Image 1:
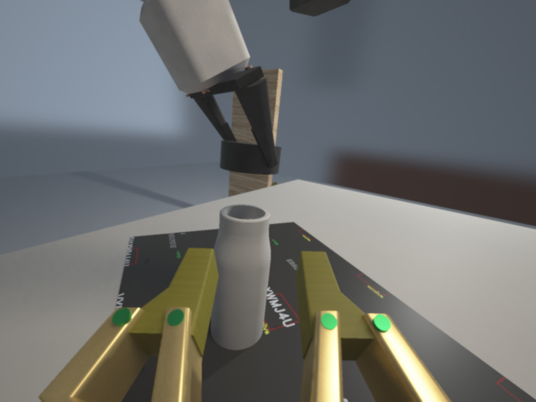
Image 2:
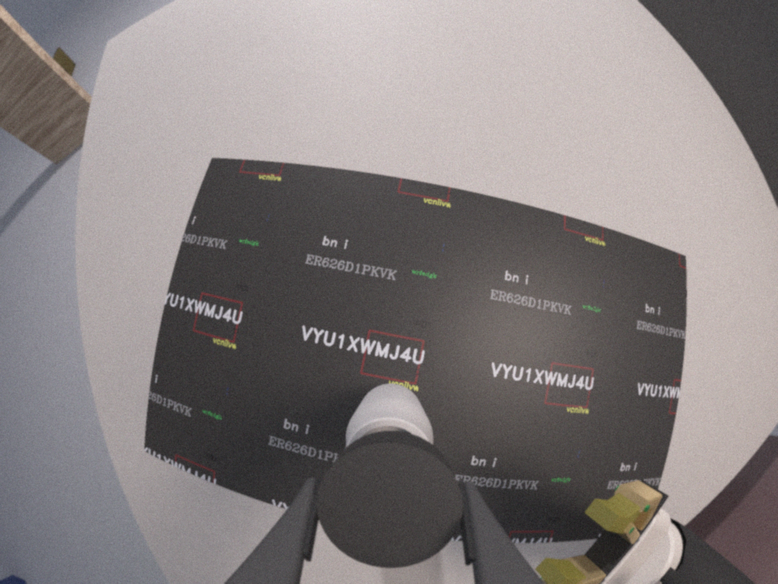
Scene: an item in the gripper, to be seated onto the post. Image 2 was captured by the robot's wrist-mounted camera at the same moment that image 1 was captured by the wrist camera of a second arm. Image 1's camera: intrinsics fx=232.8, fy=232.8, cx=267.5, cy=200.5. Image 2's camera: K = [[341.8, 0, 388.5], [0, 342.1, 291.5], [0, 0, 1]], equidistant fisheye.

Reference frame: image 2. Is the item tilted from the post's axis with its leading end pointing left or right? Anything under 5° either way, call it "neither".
neither
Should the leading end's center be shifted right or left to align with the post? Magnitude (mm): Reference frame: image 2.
Left, 1.7 mm
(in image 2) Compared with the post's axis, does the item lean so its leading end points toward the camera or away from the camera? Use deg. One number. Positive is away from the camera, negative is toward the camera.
2
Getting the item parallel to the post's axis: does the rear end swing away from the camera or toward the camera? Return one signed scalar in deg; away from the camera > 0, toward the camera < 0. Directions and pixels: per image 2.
2
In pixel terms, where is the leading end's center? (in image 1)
[249, 169]
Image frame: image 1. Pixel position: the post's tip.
[245, 211]
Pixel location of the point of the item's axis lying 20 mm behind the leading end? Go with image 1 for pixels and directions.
[251, 145]
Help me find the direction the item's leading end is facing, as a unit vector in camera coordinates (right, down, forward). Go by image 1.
[-0.11, 0.96, 0.25]
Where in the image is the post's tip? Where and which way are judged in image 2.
[388, 460]
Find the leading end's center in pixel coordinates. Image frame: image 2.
[391, 489]
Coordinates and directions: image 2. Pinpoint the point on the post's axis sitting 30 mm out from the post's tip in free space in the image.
[387, 482]
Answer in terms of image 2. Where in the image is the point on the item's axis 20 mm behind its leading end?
[389, 509]
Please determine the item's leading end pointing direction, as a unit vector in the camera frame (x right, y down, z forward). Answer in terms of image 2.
[0.04, 0.21, 0.98]
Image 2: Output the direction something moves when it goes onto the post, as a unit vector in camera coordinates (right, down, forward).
[0.01, 0.17, 0.99]
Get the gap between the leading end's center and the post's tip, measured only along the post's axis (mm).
37.8 mm
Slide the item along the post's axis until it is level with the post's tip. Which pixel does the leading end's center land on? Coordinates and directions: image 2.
[391, 459]
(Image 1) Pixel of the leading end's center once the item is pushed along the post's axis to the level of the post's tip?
[246, 212]
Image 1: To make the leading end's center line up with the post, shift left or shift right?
Left
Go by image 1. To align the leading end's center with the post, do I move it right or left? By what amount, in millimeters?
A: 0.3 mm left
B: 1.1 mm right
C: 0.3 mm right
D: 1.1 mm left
D
